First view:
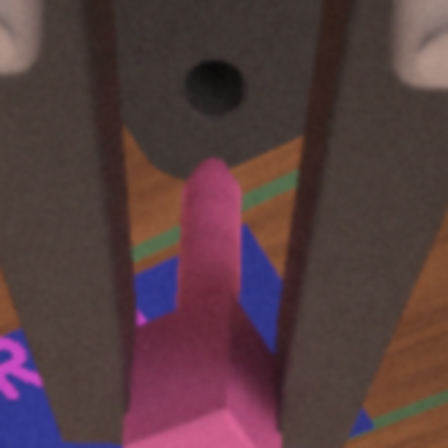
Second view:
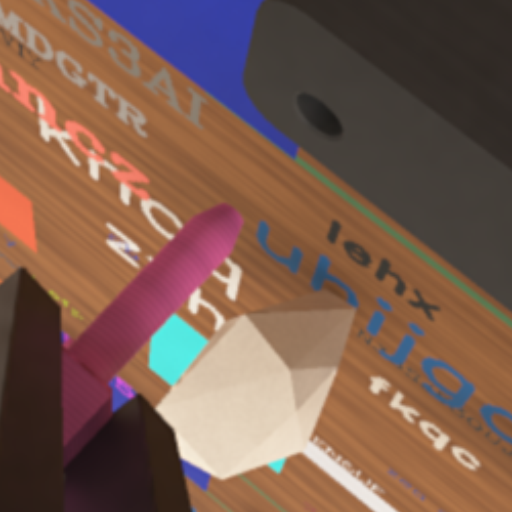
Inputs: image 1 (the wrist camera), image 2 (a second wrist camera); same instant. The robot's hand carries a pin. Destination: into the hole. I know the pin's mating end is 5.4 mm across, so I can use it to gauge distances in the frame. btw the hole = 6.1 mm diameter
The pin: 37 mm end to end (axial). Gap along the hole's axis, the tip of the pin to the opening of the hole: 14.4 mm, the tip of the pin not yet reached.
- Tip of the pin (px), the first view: (212, 172)
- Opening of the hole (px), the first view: (214, 90)
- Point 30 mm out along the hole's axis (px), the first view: (208, 286)
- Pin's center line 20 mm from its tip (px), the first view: (207, 320)
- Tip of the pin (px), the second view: (232, 213)
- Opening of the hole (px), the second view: (317, 117)
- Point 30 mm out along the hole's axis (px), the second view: (129, 321)
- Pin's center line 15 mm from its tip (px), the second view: (133, 317)
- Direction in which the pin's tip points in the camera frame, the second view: [0.67, -0.71, 0.22]
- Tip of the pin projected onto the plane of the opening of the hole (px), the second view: (320, 116)
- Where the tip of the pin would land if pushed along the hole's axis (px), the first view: (214, 84)

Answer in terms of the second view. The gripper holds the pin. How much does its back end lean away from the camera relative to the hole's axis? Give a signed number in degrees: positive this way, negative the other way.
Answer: 1.9

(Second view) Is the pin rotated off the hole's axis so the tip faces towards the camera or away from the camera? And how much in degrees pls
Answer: 1.9° towards

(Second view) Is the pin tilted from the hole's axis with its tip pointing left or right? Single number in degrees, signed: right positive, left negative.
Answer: 0.8

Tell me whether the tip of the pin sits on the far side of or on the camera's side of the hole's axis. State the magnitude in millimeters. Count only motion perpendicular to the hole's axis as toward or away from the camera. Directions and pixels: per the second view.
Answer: 0.5 mm to the camera's side
